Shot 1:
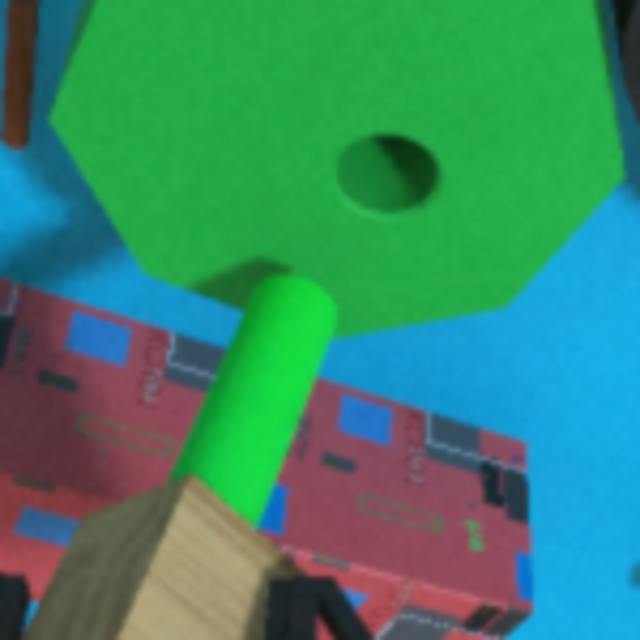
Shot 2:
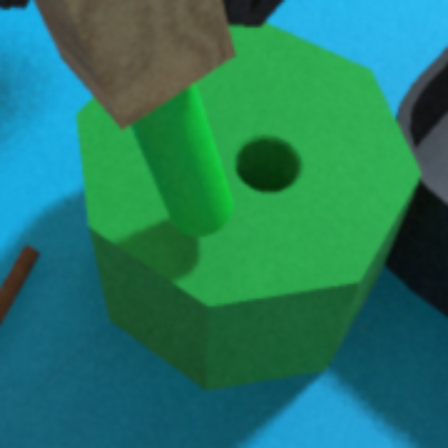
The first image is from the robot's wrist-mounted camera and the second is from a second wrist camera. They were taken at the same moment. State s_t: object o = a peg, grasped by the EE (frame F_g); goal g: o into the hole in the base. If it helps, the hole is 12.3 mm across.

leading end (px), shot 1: (295, 308)
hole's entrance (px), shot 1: (386, 178)
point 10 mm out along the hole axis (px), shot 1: (384, 235)
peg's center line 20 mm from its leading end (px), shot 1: (246, 422)
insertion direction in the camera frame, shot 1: [0.03, -0.81, 0.59]
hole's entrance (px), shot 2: (266, 163)
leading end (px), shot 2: (201, 208)
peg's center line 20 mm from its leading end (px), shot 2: (174, 138)
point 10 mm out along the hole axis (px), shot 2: (270, 133)
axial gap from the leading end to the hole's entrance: 7.4 mm
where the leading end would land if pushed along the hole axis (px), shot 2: (200, 228)
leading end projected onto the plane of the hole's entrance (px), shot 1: (298, 267)

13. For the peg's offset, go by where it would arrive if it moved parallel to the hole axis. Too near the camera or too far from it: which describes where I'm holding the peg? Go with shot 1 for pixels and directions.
Too far from it.

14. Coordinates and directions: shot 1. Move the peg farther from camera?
No

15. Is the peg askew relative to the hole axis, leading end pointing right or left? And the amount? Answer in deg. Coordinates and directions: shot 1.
13 degrees right

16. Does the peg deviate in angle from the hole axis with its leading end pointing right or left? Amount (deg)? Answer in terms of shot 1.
13 degrees right

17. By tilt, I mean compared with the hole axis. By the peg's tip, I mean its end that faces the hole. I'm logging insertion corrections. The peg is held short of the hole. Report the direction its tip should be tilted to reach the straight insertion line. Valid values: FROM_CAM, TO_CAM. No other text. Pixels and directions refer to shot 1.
TO_CAM

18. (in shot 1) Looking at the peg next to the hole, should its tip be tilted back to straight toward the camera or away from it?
Its tip should be tilted back toward the camera.

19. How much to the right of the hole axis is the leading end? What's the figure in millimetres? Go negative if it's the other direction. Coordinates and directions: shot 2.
-11.3
